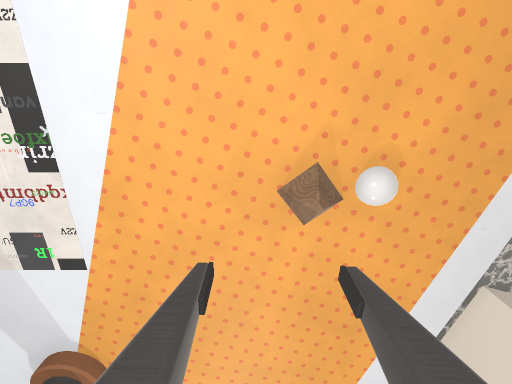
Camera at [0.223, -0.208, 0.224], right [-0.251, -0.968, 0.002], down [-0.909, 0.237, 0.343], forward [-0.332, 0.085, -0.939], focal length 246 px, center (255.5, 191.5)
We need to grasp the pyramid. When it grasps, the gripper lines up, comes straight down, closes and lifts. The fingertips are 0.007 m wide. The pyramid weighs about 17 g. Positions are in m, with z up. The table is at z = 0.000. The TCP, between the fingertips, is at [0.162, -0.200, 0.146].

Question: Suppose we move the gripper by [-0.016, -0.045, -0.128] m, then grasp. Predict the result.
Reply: It slips out of the fingers as they lift.

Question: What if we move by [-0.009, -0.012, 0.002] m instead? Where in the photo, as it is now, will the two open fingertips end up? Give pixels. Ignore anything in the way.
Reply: [250, 285] and [374, 288]

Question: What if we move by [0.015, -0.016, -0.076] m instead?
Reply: [249, 170] and [322, 172]
